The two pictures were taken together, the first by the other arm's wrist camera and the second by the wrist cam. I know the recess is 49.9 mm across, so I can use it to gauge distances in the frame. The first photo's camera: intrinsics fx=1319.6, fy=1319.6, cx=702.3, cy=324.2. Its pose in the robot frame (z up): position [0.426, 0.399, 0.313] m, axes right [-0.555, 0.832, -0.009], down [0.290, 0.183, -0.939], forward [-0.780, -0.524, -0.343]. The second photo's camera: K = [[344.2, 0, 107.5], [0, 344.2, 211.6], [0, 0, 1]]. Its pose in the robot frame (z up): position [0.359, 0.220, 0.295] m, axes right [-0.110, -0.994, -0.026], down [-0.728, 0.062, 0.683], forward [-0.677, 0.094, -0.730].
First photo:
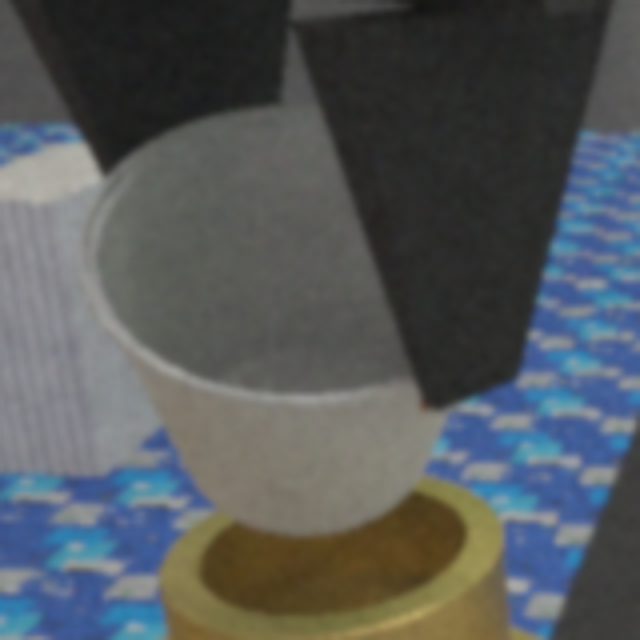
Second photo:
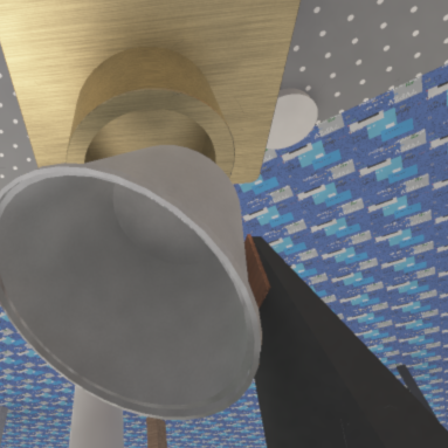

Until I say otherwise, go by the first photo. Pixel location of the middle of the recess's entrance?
(336, 545)
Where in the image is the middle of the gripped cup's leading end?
(311, 434)
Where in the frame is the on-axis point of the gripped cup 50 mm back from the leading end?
(306, 246)
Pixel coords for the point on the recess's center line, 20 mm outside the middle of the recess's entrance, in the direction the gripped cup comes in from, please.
(324, 450)
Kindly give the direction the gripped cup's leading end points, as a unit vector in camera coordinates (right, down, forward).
[-0.20, 0.67, 0.71]
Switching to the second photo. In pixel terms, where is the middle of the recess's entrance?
(148, 169)
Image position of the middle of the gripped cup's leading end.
(170, 209)
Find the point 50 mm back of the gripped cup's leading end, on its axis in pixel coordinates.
(100, 304)
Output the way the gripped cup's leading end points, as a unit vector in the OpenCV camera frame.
[0.46, -0.44, 0.77]
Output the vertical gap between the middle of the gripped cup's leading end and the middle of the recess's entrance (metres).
0.021 m
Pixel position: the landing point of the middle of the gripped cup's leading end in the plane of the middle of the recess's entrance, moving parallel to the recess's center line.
(164, 172)
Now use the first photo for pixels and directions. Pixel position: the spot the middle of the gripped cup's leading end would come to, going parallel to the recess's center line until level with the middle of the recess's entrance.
(322, 532)
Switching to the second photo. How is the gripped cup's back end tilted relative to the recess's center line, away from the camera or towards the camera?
towards
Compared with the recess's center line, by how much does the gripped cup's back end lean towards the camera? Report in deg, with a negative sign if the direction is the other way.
18
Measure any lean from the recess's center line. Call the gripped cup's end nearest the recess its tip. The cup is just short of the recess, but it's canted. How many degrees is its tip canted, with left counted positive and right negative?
-23°
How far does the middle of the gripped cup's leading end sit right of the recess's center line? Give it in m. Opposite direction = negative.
0.006
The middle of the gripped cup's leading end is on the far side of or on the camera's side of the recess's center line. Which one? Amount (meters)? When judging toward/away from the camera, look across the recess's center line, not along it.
far side, 0.003 m
